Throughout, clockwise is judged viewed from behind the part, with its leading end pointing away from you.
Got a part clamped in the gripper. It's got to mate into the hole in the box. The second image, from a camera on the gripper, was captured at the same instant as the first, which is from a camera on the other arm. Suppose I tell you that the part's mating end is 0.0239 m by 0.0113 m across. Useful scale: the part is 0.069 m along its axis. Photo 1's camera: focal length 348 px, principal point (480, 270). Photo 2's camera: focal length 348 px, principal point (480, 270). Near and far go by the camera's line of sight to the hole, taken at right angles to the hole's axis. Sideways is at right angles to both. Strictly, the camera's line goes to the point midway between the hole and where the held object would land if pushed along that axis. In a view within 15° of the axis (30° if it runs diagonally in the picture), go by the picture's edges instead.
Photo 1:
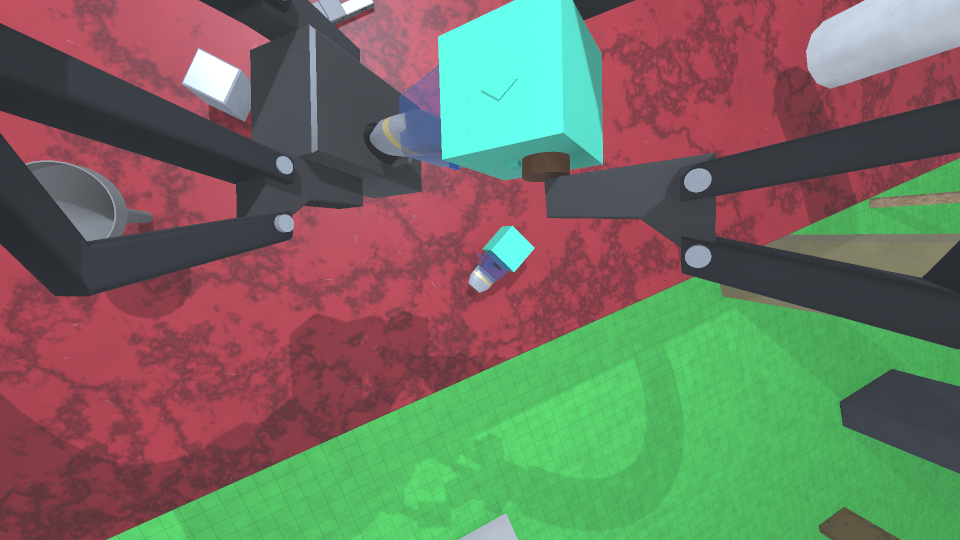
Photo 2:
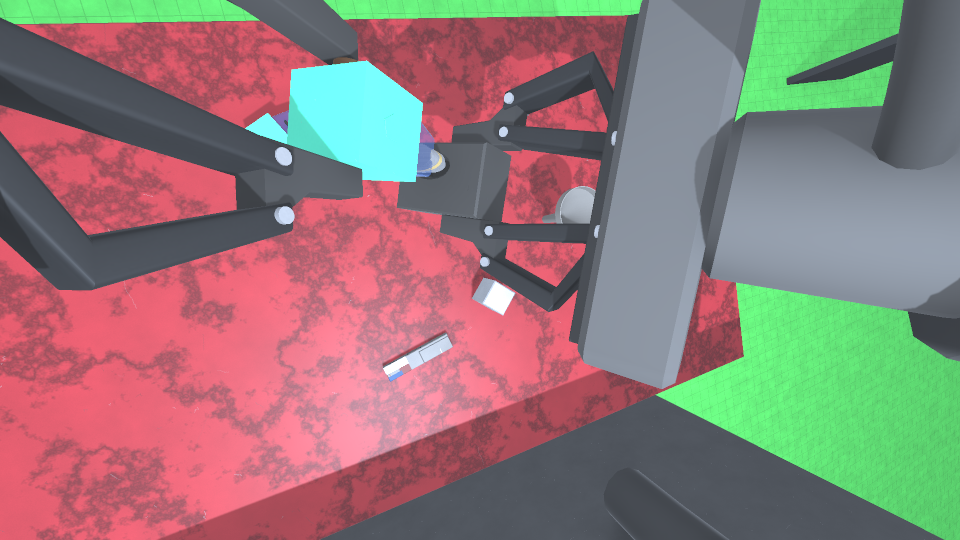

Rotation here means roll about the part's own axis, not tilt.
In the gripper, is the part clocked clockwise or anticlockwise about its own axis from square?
clockwise

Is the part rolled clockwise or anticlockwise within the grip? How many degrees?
clockwise, 9 degrees
